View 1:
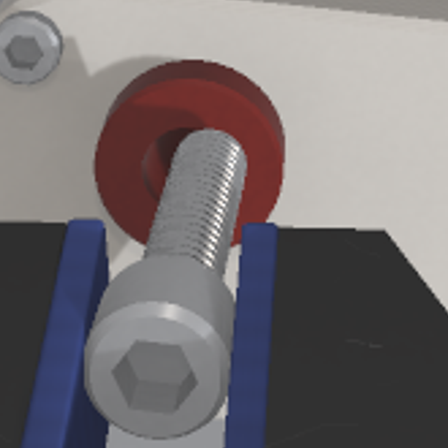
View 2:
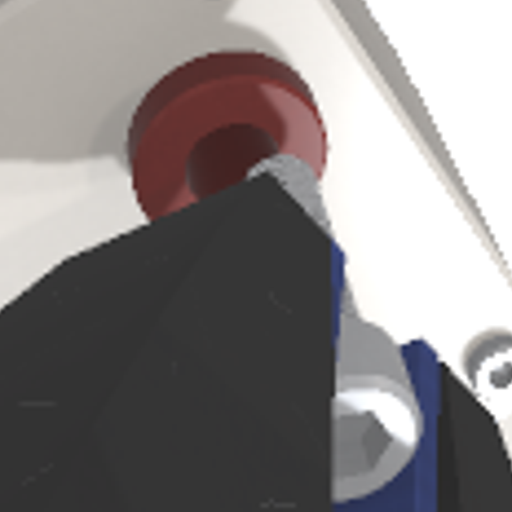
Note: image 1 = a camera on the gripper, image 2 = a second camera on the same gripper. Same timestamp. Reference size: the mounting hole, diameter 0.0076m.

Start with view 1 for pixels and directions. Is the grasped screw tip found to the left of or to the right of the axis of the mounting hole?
Right
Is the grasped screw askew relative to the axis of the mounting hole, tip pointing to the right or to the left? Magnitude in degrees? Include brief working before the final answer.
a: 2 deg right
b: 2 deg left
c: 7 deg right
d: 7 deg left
Tip at (210, 162)
20 mm back along its center line: (172, 310)
If it were straight, that would be at (183, 306)
The difference has a component of 10.4 px to the left
At about 15.18 px/mm, that's 10.4 / 15.18 = 0.7 mm
Its back end leans asin(0.7 / 20) = 2° that way, so its tip points to the right
So: a
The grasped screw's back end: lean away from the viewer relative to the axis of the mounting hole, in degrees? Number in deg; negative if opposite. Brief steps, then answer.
If it were straight, the grasped screw would be seen about 27° from end-on
It's seen about 28° from end-on
Its back end leans 28 - 27 = 1° away from the viewer, so its tip points toward the viewer
So: 1
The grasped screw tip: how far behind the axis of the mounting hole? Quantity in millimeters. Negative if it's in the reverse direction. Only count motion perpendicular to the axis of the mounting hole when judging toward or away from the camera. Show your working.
View 1: tip at (210, 162), mounting hole at (188, 171)
View 2: tip at (278, 186), mounting hole at (232, 165)
Let g be the gap along the axis, d the offset away from view 1's camera, and s the offset to the right in view 1
s ≈ 1.6 mm
In view 1 it looks -1.0 mm out along the axis: 0.46 g + 0.89 d - 0.01 s = -1.0
In view 2 it looks 2.9 mm across the axis (right is positive): -0.98 d + 0.2 s = 2.9
Solving: g = 3.0 mm, d = -2.6 mm
So: -2.6
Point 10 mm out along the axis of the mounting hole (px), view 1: (174, 235)
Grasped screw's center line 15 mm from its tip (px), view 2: (314, 314)
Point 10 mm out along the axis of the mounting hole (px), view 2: (255, 246)
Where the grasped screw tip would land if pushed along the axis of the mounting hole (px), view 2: (271, 163)
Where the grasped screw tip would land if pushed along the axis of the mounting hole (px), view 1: (213, 144)
